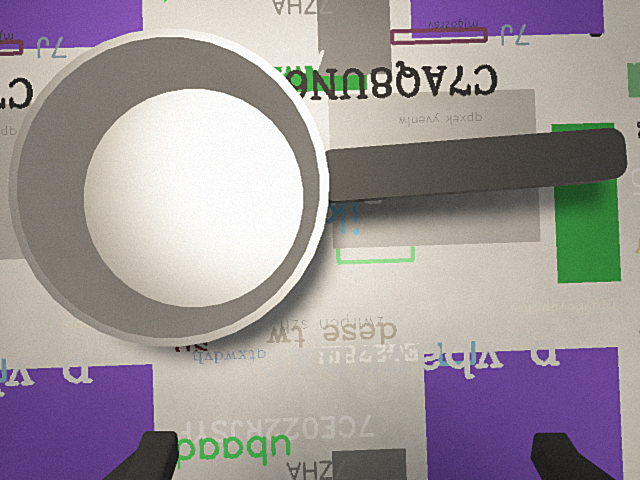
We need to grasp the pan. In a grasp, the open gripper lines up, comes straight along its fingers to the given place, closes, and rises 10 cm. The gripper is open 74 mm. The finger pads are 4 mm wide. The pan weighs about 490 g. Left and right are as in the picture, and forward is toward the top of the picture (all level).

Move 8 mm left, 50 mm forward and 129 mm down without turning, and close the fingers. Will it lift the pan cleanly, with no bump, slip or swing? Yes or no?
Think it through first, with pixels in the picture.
Open fingertips: [229, 227] and [399, 229]
Their height above the table: 43 mm
Way in: clear.
The fingers overlap it by 13 mm from their tips.
Width at the pads: 6 mm
Once gripped, the pads press on it about 25° from head-on.
Weight: about 490 g
Center of mass: [206, 193]
That's more twist than the pads can resist.
Answer: No
